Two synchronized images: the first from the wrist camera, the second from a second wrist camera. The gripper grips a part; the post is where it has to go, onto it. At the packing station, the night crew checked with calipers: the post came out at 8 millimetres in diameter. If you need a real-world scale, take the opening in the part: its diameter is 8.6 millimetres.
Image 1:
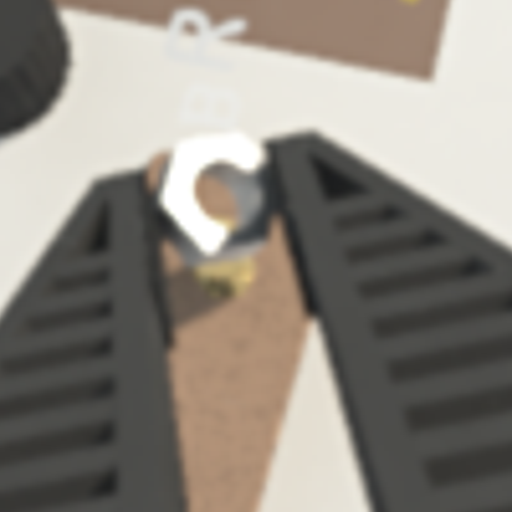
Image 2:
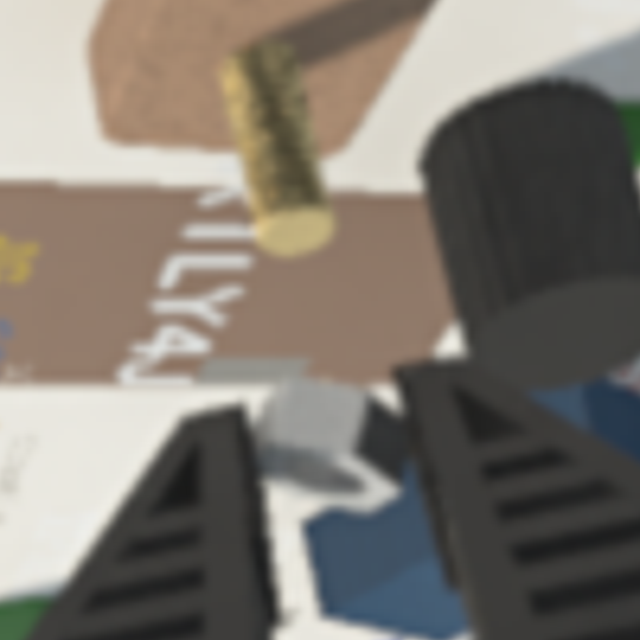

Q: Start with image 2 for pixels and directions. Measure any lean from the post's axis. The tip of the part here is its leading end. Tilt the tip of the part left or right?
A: Left
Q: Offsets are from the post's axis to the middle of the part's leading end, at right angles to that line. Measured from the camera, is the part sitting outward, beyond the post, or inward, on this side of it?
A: Outward
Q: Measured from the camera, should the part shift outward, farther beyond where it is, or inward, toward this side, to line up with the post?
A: Inward
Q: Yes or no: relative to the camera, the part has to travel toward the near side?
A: Yes
